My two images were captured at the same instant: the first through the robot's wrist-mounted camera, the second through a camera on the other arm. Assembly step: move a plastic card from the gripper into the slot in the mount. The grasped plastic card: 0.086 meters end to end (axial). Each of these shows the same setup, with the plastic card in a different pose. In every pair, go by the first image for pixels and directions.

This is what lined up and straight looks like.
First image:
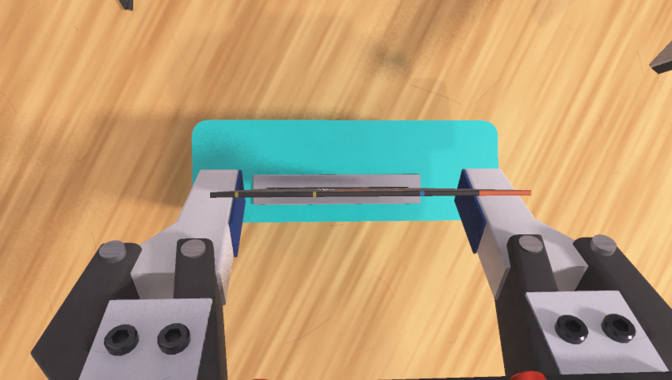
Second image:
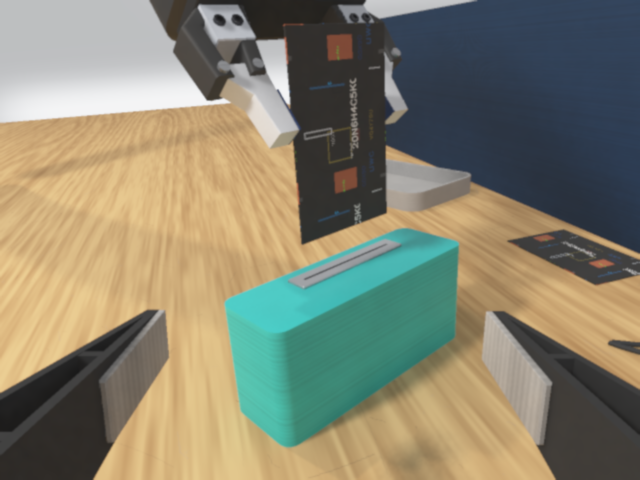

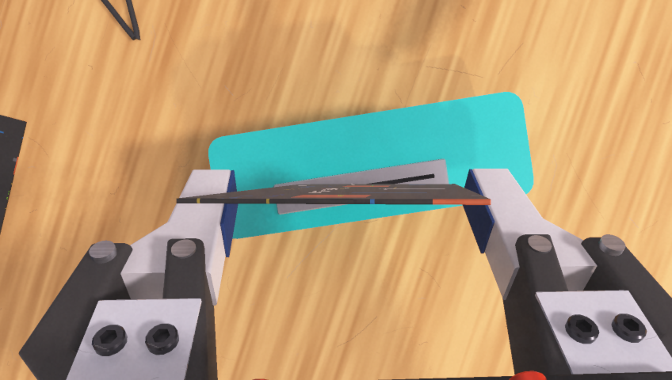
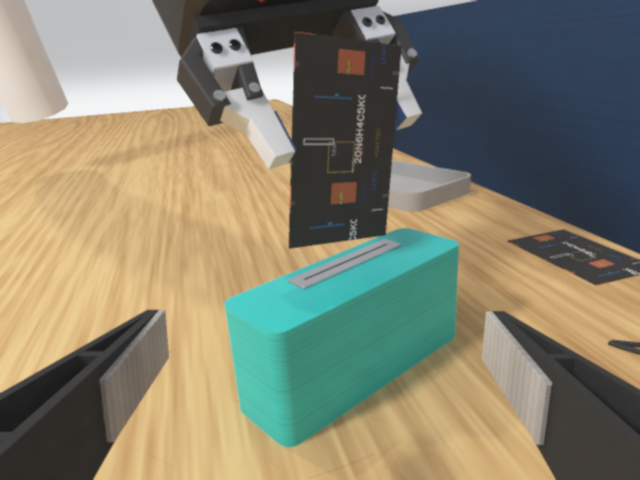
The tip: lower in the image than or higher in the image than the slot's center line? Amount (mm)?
0.7 mm higher

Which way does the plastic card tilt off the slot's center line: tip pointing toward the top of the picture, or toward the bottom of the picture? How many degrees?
1° up

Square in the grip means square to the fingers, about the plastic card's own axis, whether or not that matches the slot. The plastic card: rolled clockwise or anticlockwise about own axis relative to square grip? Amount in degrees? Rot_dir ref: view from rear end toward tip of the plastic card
0°
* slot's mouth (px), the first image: [360, 186]
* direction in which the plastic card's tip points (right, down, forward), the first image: [0.18, -0.04, 0.98]
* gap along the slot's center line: 10.9 mm

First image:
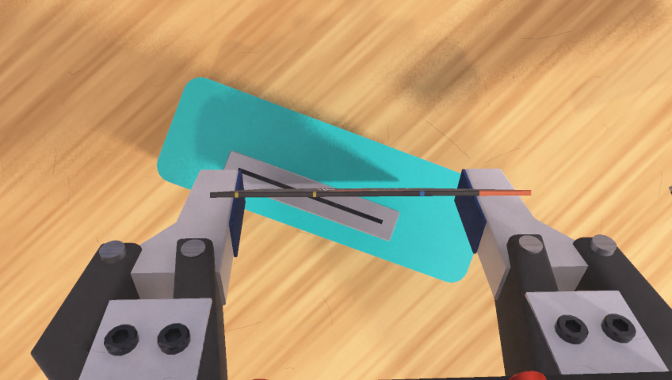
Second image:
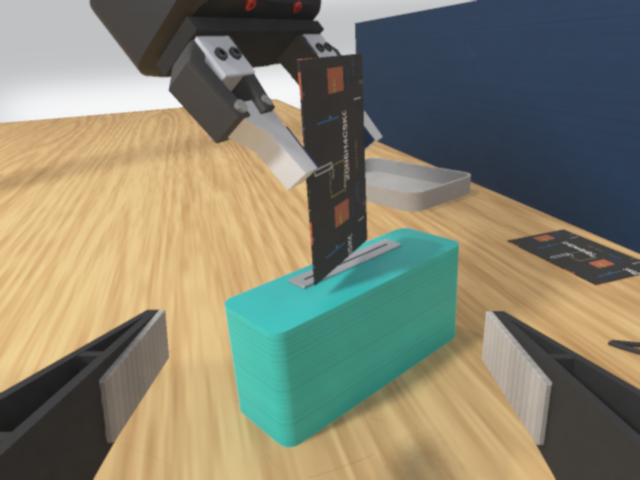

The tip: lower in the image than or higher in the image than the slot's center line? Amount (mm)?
2.4 mm higher

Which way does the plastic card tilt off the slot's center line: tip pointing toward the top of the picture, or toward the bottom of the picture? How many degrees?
0°

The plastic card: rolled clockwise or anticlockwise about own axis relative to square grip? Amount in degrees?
0°
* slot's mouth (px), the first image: [310, 196]
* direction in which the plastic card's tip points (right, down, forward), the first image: [-0.06, -0.01, 1.00]
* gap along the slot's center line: 4.4 mm

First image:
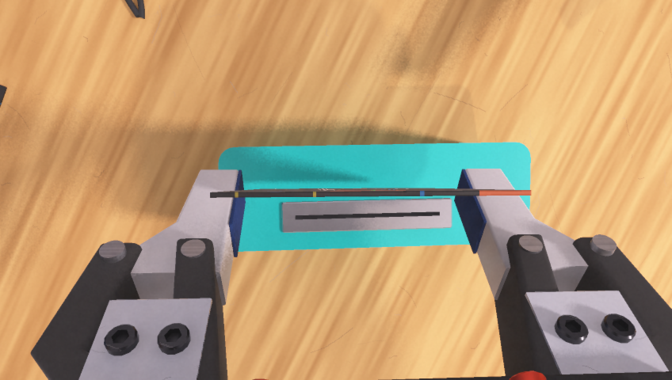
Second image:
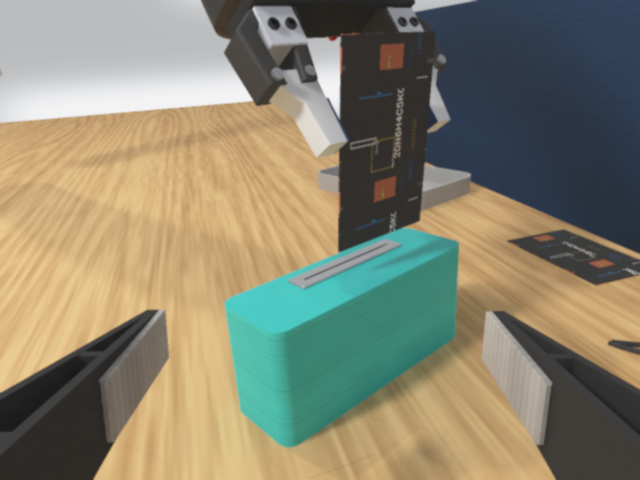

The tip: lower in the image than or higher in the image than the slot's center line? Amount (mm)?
10.9 mm higher

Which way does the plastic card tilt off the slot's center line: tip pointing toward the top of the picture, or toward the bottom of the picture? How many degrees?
5° down

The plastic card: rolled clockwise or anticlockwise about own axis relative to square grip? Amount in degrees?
0°
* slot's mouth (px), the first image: [368, 215]
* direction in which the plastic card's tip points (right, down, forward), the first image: [-0.06, -0.01, 1.00]
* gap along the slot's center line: 11.8 mm

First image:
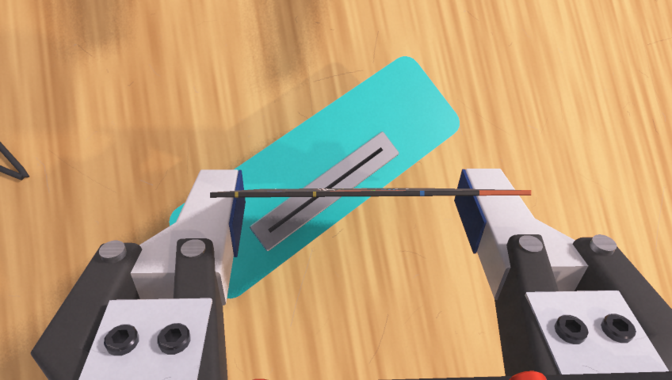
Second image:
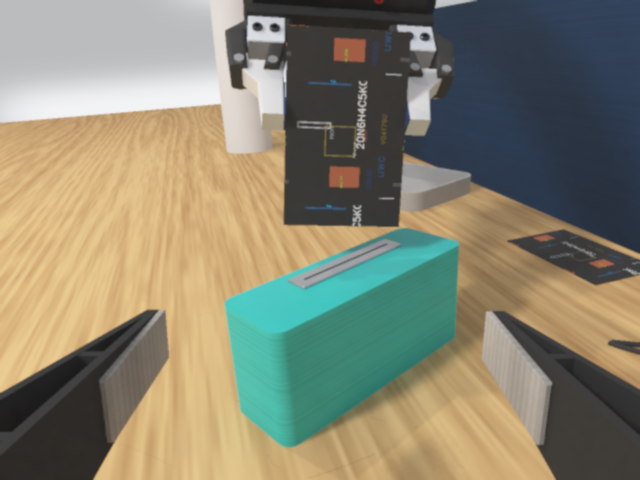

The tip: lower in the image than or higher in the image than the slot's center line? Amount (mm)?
3.1 mm lower

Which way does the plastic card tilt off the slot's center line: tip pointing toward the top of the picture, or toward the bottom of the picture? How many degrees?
10° up

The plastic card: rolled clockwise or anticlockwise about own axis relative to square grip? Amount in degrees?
0°
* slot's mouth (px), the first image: [327, 188]
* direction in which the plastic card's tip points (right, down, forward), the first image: [-0.06, -0.01, 1.00]
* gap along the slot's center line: 16.3 mm

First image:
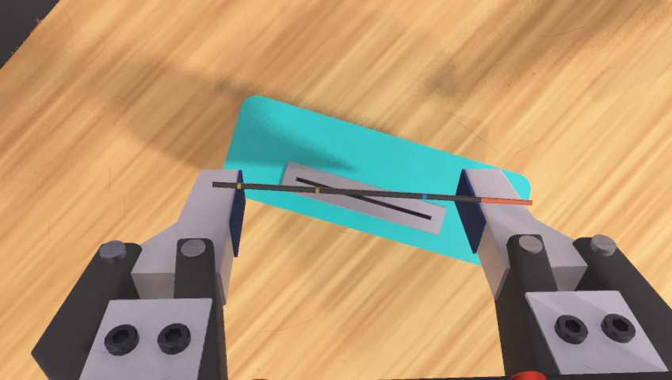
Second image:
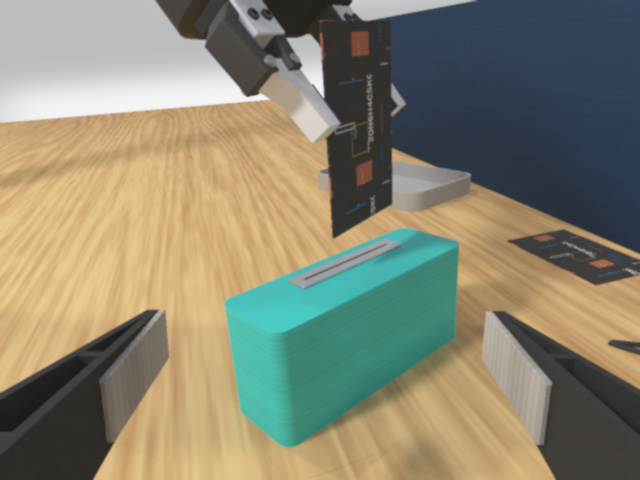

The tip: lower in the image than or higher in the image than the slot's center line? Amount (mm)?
3.6 mm higher

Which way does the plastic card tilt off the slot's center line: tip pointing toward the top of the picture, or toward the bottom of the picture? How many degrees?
0°

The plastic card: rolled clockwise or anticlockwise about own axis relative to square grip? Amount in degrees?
4° clockwise
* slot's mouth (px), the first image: [364, 198]
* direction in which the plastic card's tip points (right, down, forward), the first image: [-0.07, -0.01, 1.00]
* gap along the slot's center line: 17.0 mm
